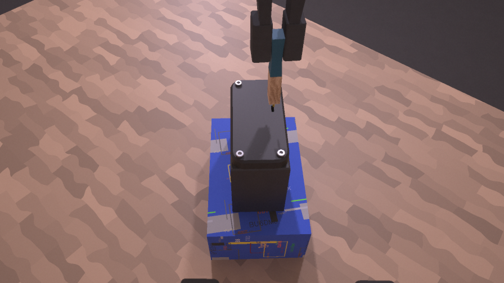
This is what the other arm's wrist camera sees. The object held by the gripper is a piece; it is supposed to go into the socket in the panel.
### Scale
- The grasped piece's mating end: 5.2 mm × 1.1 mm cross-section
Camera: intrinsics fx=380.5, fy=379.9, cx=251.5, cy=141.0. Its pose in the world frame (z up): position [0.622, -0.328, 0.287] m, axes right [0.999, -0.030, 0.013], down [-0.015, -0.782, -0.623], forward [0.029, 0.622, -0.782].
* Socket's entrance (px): (272, 108)
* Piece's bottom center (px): (273, 104)
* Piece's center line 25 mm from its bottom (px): (275, 74)
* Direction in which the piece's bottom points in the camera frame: [0.00, 0.60, 0.80]
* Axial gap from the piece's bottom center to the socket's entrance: 11.4 mm
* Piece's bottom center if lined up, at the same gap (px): (273, 96)
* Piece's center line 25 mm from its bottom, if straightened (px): (275, 73)
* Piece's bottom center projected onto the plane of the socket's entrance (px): (272, 116)
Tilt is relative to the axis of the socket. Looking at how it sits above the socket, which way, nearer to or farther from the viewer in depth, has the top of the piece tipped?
Toward the viewer
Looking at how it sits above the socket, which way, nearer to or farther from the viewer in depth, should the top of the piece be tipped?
Away from the viewer
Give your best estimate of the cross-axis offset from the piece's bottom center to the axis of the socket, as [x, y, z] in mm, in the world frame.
[0.7, 6.8, 0.0]
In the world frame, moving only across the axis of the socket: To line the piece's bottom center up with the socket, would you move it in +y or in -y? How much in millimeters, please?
6.8 mm +y
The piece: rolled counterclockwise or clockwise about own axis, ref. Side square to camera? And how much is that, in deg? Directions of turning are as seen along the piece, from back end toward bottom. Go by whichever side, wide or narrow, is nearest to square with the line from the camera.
Hard to tell from this view: probably between 5 deg counterclockwise and 46 deg counterclockwise. A closer look or another angle would help.
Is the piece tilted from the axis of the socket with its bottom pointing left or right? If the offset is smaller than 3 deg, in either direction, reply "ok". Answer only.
ok
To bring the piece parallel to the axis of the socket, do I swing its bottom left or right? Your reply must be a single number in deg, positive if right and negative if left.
-1
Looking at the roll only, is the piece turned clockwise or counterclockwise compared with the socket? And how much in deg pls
Can't tell exactly from this view: probably between 31 deg clockwise and 10 deg counterclockwise. I'd look again from closer, or from another side.
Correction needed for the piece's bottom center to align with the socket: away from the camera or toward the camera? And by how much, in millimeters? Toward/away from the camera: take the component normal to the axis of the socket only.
6.9 mm away
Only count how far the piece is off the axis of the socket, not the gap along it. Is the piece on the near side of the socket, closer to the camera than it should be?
Yes
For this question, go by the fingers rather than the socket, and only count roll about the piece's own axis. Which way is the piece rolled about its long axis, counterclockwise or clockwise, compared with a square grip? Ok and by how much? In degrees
Unclear from this view: probably between 21 deg clockwise and 20 deg counterclockwise. I'd look again from closer, or from another side.
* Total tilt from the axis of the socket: 2 deg
